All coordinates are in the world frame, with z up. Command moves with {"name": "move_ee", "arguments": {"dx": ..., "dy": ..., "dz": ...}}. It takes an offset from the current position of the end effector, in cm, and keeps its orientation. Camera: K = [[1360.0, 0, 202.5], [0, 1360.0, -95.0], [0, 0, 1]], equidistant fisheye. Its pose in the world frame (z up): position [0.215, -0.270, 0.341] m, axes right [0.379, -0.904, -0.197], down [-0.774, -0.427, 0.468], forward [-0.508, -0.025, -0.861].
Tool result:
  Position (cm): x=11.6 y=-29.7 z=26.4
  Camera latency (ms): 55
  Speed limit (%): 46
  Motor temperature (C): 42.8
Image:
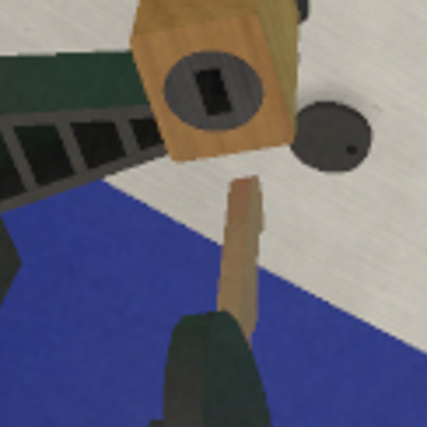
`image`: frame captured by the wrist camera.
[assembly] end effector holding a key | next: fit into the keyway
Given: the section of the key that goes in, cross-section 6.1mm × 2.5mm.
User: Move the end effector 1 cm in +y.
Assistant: {"name": "move_ee", "arguments": {"dx": 0.0, "dy": 1.0, "dz": 0.0}}
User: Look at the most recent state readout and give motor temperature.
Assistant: 42.8 C
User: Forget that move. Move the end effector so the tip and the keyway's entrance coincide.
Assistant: {"name": "move_ee", "arguments": {"dx": 0.2, "dy": 0.7, "dz": -1.1}}
